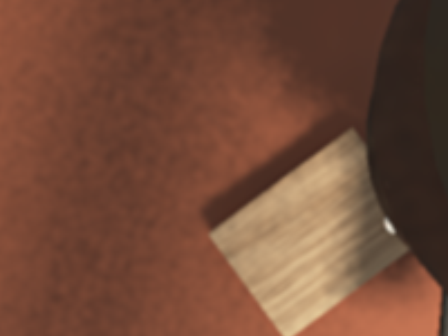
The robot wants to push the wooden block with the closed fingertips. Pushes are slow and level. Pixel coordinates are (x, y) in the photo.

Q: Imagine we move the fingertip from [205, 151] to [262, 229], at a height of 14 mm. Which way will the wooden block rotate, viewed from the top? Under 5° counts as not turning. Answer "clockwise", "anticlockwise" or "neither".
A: anticlockwise
